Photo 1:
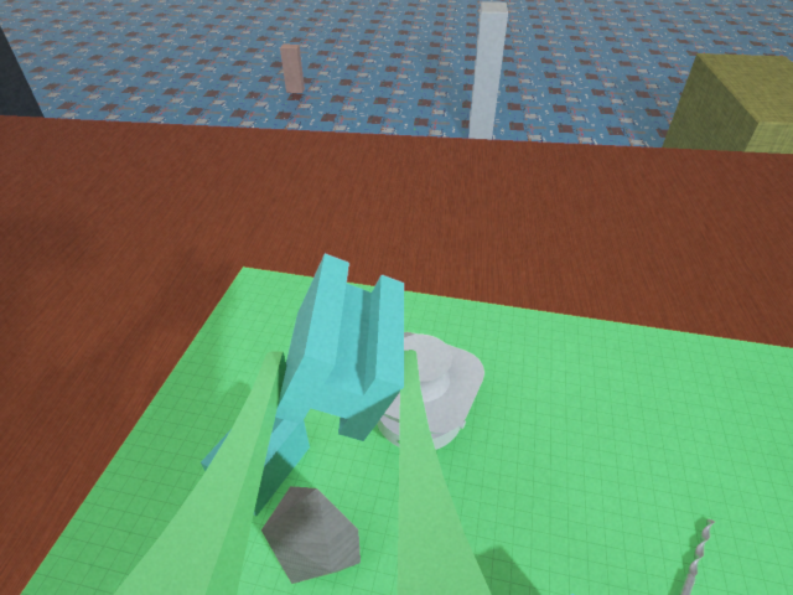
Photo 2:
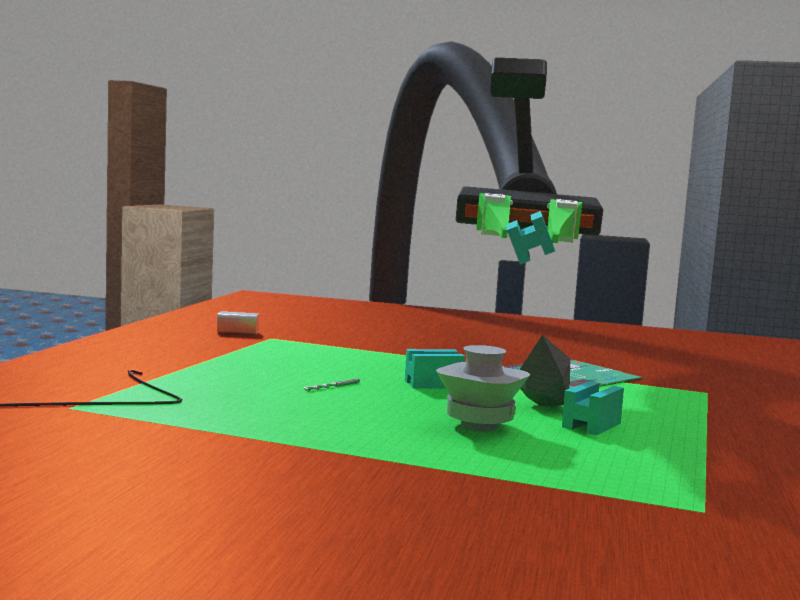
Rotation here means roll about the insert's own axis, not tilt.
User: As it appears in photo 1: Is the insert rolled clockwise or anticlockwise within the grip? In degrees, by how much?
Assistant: 27 degrees clockwise

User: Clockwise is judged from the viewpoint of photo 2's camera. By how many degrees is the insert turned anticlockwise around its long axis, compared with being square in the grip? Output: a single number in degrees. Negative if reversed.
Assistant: 27

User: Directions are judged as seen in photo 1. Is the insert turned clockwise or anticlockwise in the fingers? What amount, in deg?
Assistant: 27 degrees clockwise

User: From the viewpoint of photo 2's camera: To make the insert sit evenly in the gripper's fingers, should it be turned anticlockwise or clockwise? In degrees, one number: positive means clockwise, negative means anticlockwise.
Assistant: 27
